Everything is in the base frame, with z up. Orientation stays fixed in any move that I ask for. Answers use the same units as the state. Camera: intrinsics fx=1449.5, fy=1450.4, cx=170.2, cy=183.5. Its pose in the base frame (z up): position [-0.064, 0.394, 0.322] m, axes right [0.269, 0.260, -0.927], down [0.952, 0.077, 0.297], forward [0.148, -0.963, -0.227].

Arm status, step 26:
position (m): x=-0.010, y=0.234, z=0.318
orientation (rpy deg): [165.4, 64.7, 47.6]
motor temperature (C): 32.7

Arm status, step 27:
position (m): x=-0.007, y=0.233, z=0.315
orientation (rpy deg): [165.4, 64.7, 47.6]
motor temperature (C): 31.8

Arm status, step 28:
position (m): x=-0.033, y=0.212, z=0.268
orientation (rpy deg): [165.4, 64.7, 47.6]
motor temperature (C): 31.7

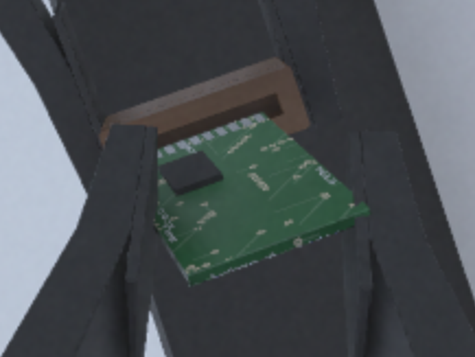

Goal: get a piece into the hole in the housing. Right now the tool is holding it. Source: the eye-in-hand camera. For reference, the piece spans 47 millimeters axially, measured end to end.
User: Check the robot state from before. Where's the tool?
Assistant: x=-0.033, y=0.212, z=0.268
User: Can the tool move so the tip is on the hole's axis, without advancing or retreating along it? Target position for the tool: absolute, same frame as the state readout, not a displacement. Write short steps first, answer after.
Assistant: Now at x=-0.033, y=0.212, z=0.268
Move by x=0.000, y=0.001, z=-0.002
x: -0.033 + 0.000 = -0.033
y: 0.212 + 0.001 = 0.213
z: 0.268 - 0.002 = 0.266
=> x=-0.033, y=0.213, z=0.266
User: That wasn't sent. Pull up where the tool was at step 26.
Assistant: x=-0.010, y=0.234, z=0.318
